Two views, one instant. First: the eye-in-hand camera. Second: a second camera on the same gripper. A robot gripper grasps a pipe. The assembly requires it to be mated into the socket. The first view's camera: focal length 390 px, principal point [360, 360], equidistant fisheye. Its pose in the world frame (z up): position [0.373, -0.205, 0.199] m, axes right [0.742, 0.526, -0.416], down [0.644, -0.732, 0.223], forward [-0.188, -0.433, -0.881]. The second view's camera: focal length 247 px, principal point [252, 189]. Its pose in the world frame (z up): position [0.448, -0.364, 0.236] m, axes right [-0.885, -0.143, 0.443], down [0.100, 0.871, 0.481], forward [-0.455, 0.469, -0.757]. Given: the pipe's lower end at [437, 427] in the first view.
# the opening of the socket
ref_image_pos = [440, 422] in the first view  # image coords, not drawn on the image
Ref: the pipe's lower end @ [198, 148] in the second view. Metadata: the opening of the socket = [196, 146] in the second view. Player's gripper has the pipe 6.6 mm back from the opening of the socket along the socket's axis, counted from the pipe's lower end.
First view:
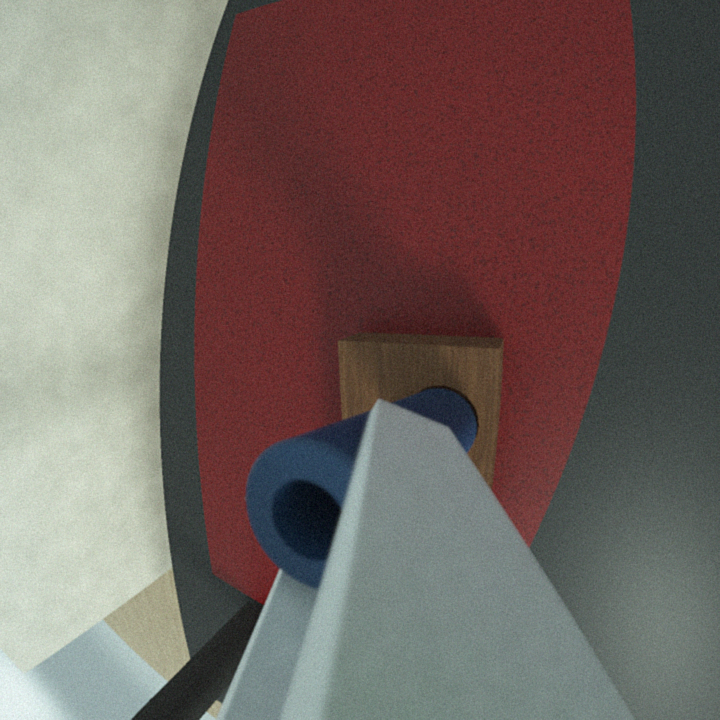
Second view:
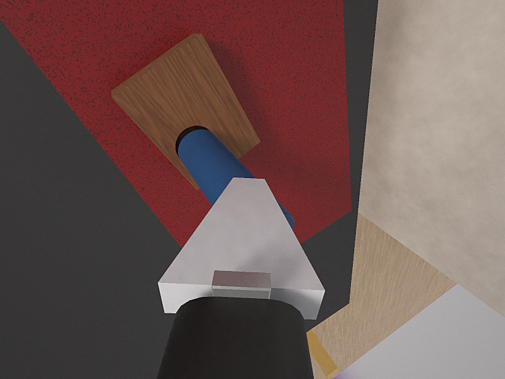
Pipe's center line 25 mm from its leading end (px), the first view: [422, 438]
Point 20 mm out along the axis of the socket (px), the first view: [430, 438]
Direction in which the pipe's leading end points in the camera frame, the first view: [0.43, -0.03, 0.90]
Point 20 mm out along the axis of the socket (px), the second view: [203, 154]
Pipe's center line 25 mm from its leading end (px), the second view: [210, 163]
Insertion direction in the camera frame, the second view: [-0.44, -0.48, 0.76]
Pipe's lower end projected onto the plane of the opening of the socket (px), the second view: [196, 146]
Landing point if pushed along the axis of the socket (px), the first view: [440, 422]
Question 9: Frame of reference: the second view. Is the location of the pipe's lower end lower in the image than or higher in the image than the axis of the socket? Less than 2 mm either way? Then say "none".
none
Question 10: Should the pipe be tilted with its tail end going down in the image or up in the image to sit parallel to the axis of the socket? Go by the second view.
Up
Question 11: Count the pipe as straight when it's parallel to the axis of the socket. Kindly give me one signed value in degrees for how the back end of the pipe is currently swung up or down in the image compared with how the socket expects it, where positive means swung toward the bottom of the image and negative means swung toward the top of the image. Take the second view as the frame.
+10°
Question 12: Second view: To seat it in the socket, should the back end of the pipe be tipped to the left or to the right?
left
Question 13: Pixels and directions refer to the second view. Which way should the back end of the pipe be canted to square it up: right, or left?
It should be canted left.
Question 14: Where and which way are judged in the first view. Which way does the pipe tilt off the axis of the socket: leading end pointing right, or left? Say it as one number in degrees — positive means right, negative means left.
1
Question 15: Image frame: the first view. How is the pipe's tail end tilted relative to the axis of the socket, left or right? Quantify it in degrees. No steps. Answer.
1 degree left
